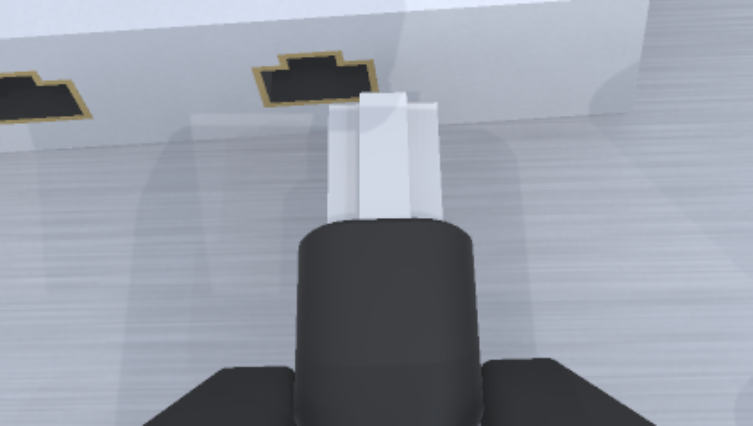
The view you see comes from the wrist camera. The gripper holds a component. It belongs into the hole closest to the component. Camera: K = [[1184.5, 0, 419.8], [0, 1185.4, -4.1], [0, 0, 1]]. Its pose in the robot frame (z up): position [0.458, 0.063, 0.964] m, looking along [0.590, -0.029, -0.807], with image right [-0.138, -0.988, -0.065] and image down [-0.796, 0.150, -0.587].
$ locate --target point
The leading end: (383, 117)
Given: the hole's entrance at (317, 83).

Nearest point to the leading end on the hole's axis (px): (316, 134)

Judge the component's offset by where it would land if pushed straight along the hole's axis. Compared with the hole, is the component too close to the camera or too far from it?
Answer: Too close

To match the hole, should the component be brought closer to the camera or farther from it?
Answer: Farther

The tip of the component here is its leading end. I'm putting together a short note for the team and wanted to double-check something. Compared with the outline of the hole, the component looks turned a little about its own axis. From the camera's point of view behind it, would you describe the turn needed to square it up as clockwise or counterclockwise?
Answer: Counterclockwise

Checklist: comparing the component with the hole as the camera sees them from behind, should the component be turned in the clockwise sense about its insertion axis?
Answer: No

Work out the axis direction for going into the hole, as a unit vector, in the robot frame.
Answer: [0.99, -0.10, 0.00]

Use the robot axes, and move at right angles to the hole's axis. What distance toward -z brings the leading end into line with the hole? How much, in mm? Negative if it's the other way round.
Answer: +2.7

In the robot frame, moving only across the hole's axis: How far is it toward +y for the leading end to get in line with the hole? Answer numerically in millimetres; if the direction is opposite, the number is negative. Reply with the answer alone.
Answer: +7.7

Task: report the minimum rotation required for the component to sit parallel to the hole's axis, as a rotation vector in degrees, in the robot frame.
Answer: [0, 0, 0]

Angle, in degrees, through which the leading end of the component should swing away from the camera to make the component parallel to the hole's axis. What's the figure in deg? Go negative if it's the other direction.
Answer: 0
